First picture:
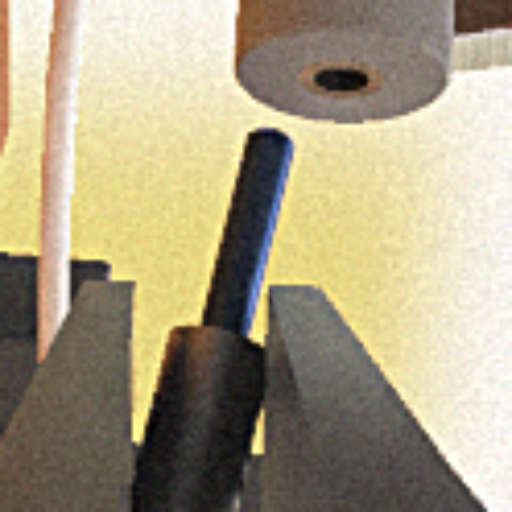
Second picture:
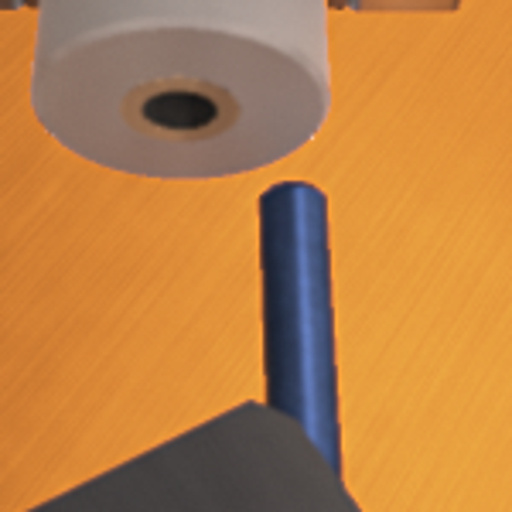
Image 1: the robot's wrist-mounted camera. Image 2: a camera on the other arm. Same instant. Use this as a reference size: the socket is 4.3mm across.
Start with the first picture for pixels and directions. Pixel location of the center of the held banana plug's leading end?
(272, 134)
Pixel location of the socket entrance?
(341, 79)
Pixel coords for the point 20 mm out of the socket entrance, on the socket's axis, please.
(330, 324)
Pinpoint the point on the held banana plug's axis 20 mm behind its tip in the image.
(215, 369)
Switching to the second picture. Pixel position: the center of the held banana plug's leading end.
(292, 188)
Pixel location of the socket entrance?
(180, 110)
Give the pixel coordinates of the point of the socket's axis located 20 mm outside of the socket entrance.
(170, 484)
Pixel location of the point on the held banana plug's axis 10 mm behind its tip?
(300, 364)
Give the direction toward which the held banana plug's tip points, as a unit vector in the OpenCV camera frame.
[0.00, -0.89, 0.45]
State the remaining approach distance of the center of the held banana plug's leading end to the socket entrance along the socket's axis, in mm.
1.7 mm
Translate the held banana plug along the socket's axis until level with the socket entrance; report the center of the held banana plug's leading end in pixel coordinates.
(291, 162)
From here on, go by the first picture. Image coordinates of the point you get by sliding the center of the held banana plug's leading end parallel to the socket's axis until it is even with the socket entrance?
(274, 114)
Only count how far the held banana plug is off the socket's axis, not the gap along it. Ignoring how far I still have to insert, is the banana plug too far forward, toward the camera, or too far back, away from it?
It's too far back.
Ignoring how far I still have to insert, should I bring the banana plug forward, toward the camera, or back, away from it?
I should bring it forward.
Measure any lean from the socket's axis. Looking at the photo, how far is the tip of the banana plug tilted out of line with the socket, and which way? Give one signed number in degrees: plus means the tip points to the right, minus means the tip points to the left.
10°
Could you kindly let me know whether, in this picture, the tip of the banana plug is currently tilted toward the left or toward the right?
The tip is tilted toward the right.
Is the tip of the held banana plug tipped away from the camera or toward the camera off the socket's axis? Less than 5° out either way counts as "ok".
ok
